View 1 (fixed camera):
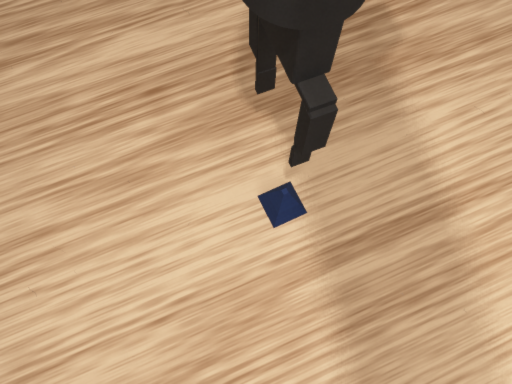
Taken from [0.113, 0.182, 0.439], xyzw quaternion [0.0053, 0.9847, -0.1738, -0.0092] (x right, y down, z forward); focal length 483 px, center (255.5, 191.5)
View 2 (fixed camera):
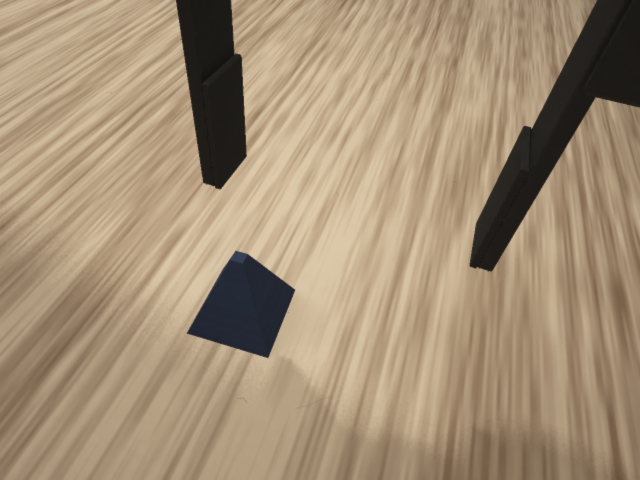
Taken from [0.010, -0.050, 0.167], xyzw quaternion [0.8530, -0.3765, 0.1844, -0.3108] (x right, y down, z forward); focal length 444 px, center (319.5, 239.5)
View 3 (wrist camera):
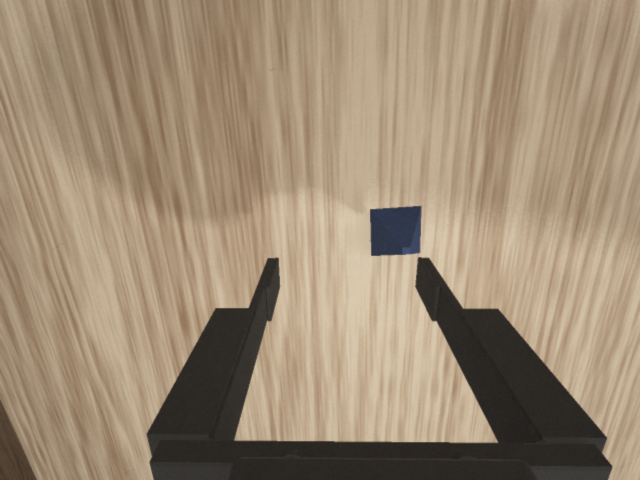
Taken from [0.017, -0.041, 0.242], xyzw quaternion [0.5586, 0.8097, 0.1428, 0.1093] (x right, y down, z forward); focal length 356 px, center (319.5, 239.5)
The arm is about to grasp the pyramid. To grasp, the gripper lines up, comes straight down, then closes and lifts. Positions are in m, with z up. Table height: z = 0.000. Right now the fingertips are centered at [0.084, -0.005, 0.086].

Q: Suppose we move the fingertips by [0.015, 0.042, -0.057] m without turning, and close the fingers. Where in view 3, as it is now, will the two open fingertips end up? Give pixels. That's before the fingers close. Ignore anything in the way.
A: [343, 274] and [444, 274]

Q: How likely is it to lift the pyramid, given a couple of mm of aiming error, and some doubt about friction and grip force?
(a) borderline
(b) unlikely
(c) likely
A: b

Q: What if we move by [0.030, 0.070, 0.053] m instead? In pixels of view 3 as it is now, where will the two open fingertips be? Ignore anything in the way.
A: [405, 451] and [574, 452]

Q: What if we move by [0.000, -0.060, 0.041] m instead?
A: [107, 268] and [291, 268]

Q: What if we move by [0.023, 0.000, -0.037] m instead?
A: [274, 278] and [384, 278]

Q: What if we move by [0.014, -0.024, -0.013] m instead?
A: [230, 268] and [356, 268]
